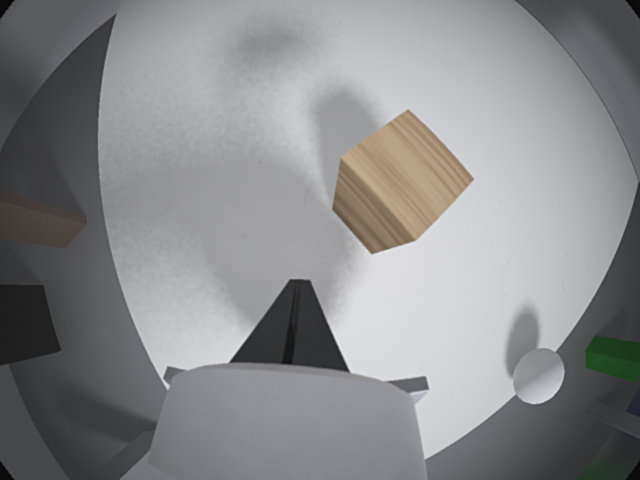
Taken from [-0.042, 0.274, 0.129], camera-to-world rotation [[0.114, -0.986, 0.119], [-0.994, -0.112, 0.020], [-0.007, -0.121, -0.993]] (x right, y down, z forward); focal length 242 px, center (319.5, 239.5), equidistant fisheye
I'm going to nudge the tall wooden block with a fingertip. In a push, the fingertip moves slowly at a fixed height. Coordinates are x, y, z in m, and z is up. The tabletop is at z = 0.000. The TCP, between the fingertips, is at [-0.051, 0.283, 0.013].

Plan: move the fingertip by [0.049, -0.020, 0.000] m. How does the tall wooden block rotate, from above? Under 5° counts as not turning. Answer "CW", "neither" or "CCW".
CW
